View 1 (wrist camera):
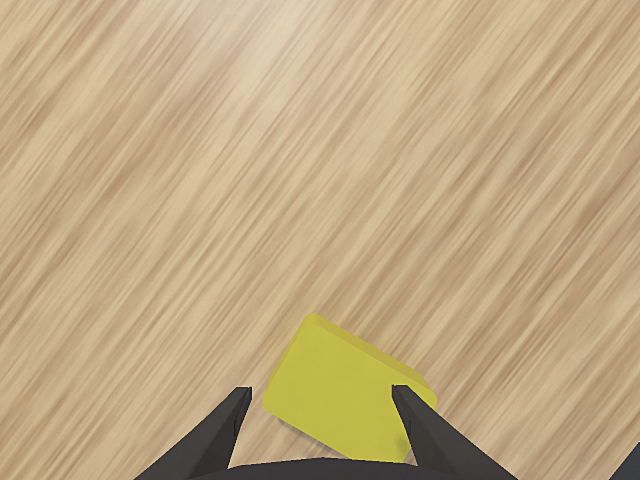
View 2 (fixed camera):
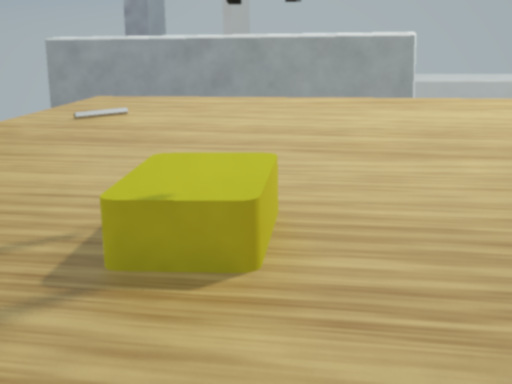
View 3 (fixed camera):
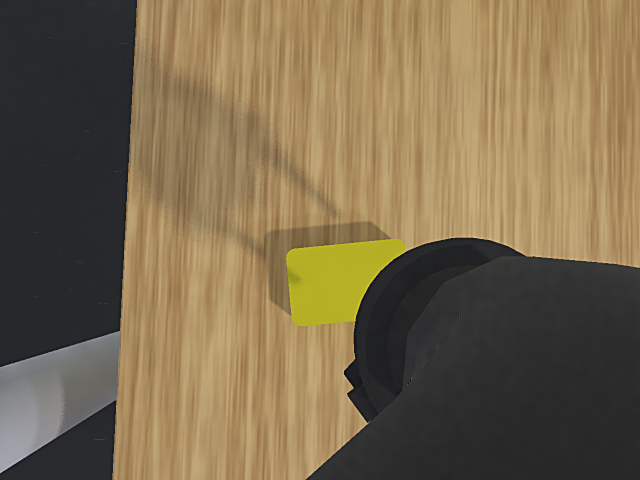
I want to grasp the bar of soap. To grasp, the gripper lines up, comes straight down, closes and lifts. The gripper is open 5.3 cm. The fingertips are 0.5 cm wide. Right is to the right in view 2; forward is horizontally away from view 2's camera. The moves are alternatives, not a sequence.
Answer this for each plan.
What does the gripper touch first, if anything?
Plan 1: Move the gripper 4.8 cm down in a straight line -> Nothing
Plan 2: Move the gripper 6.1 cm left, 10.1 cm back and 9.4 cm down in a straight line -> The bar of soap
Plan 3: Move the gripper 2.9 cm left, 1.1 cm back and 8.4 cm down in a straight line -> The bar of soap
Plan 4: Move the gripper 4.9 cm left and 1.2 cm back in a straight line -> Nothing
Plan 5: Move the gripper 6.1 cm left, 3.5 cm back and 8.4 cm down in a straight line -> The bar of soap
